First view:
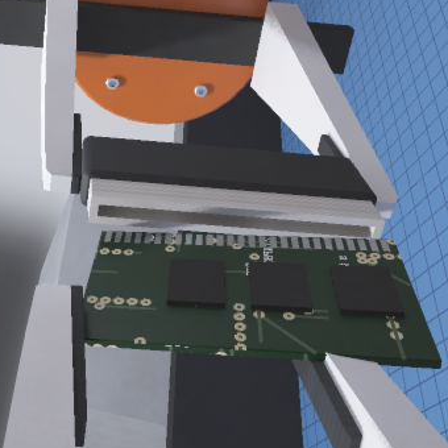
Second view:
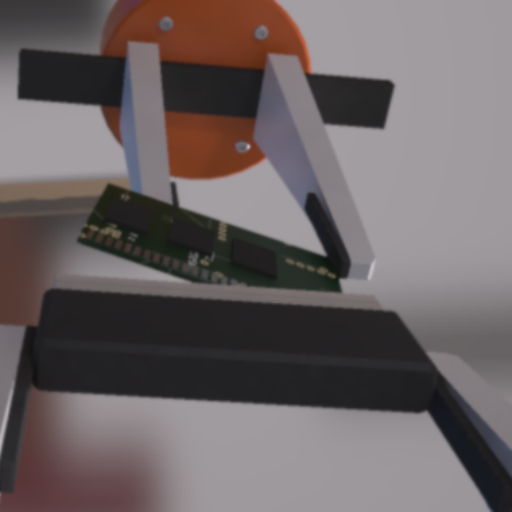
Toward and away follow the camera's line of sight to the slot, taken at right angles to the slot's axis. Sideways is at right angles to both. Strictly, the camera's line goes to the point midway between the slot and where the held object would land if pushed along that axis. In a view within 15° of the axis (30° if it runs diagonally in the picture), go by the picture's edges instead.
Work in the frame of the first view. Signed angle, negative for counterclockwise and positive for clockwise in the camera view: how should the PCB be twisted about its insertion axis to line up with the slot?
10.9°
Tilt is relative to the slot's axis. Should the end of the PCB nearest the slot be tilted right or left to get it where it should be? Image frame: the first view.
left
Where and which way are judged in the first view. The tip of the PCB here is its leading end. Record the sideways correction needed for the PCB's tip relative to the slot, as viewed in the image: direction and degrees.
Left, 9.7°
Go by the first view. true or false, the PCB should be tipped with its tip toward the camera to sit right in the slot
true
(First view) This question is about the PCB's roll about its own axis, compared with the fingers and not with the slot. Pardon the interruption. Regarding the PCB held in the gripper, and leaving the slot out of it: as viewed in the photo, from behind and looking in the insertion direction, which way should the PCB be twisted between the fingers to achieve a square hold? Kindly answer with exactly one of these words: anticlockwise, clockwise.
clockwise
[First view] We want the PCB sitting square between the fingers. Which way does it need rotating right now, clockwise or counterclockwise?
It needs rotating clockwise, by 10.9°.
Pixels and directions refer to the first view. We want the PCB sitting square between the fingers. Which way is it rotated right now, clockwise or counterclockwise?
Right now it's rotated counterclockwise, by 10.9°.
